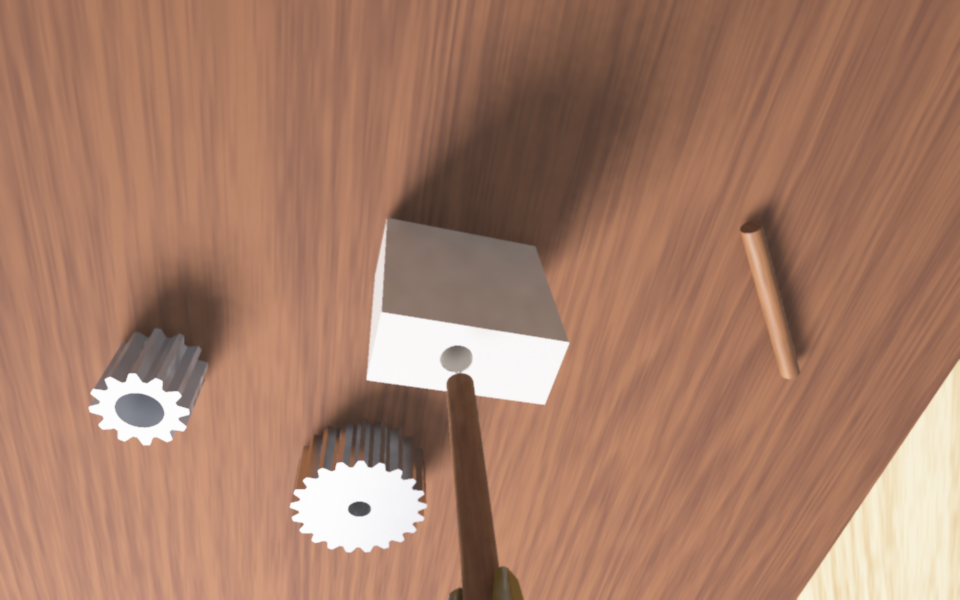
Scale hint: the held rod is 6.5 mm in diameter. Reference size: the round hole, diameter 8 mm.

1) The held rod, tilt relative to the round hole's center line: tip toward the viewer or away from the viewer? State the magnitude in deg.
0°

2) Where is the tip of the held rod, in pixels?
(460, 383)

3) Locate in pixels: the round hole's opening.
(457, 358)

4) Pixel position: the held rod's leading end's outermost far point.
(461, 394)

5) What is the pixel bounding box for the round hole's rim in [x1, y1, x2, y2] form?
[440, 345, 473, 372]

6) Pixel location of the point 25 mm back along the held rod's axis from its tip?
(468, 465)

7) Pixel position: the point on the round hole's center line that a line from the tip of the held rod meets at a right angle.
(459, 383)
